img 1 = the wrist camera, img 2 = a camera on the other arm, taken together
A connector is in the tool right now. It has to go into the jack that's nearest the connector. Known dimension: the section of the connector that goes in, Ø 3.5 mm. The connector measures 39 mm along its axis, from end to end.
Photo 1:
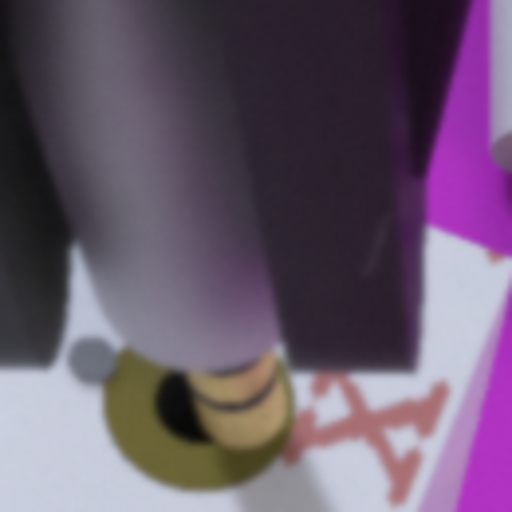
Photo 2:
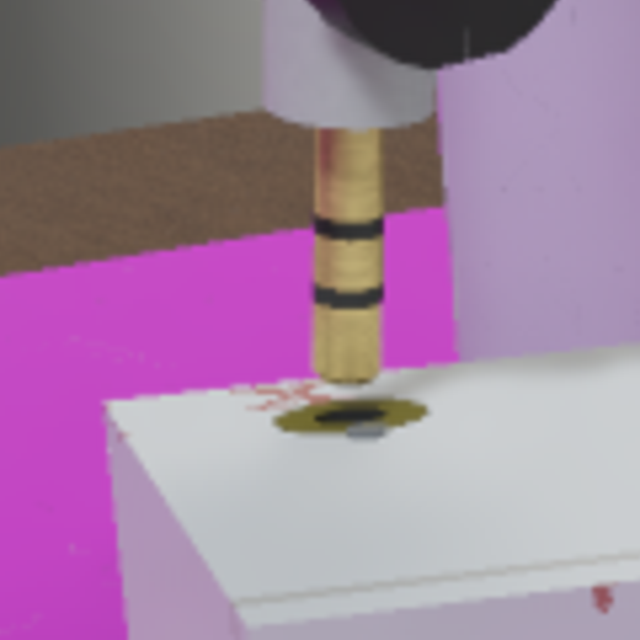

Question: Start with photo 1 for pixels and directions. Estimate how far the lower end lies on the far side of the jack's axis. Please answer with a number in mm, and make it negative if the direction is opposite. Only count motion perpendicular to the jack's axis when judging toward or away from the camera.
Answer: -0.8
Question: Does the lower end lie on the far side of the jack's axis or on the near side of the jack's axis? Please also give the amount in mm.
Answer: 0.8 mm to the near side
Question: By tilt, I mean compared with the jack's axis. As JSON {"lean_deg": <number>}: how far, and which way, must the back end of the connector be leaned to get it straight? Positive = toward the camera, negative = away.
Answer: {"lean_deg": -2}
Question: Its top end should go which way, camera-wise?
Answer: Away from the camera.
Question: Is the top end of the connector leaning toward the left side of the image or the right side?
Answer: Left side
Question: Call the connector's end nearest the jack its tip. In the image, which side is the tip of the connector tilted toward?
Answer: Right
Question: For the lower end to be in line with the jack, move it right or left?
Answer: left
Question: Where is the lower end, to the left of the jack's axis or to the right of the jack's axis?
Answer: right
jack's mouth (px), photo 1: (199, 403)
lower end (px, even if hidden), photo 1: (244, 412)
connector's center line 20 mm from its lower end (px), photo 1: (185, 193)
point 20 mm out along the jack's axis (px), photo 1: (214, 172)
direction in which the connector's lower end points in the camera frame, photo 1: [-0.02, 0.25, 0.97]
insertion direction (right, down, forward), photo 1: [-0.16, 0.28, 0.95]
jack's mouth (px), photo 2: (351, 416)
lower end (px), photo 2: (346, 379)
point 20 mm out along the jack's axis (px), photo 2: (315, 13)
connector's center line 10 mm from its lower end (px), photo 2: (348, 185)
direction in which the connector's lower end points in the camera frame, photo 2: [-0.05, 0.88, 0.47]
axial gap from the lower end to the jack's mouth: 1.5 mm
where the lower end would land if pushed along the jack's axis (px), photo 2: (349, 408)
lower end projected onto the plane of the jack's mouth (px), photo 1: (243, 427)
